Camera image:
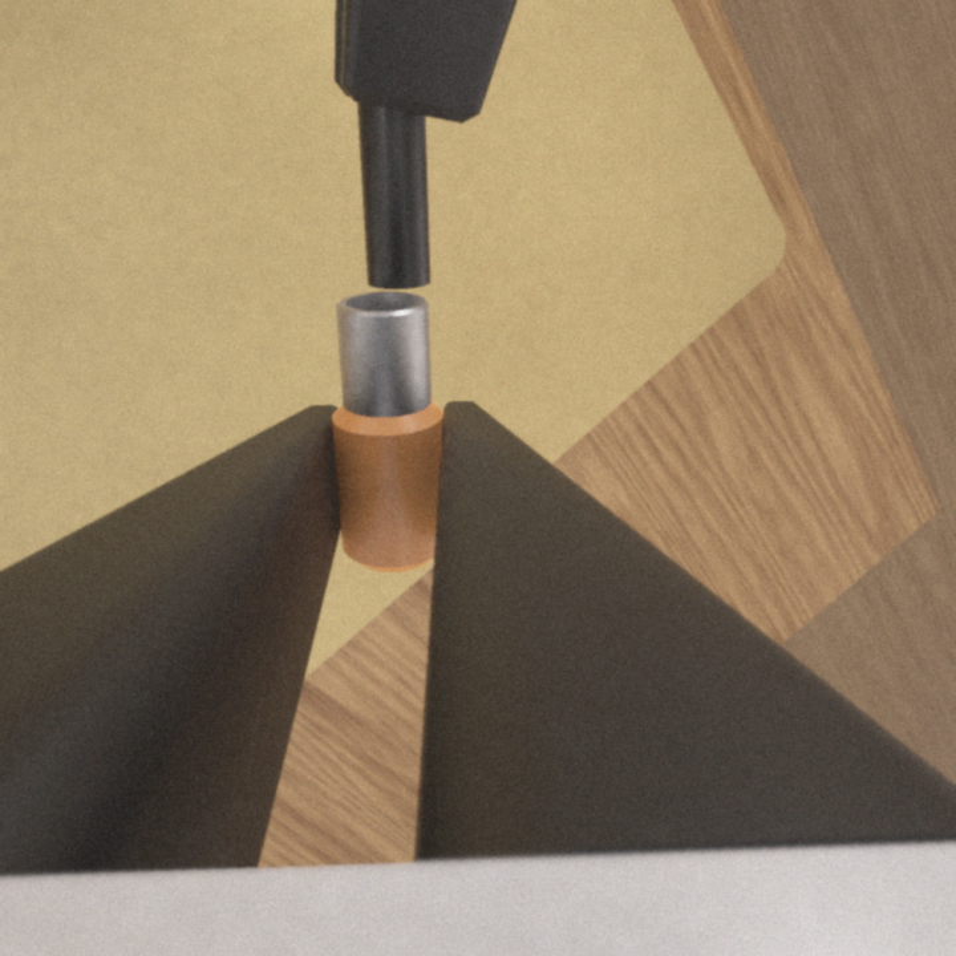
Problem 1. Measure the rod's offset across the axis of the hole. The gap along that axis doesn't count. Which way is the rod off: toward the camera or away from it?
Away from the camera, 7.9 mm.
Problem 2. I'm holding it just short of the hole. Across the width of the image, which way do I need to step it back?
To the left.
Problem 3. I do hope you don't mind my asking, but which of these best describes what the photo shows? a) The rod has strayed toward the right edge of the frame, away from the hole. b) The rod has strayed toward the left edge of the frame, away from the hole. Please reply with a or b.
a
